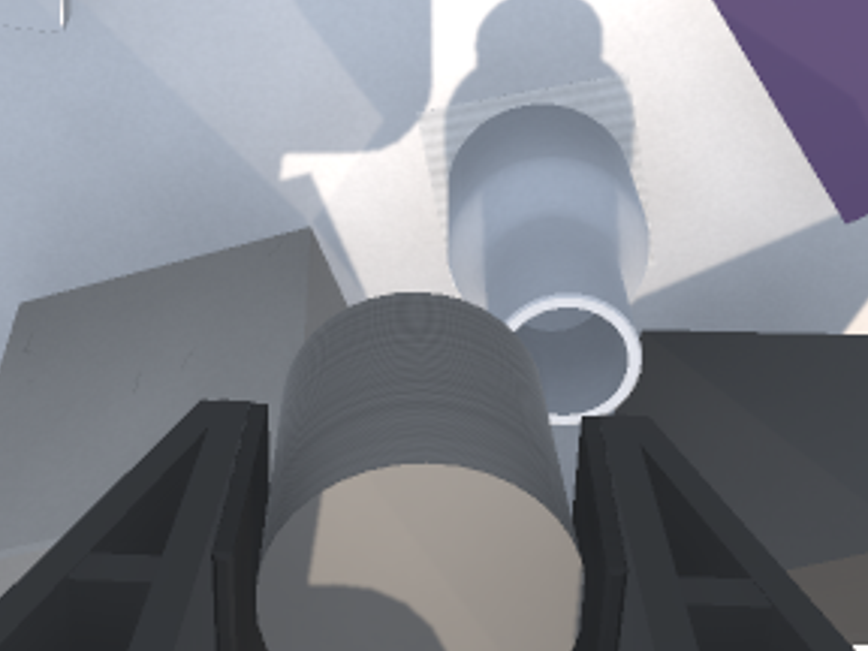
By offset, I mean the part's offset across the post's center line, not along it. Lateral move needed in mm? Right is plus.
12.3 mm

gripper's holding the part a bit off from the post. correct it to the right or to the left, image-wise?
to the right

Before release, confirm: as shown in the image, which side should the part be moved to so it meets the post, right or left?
Right

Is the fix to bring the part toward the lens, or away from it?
Away from the lens, 12.0 mm.

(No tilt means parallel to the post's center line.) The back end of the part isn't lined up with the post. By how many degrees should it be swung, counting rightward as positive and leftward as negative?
-2.9°
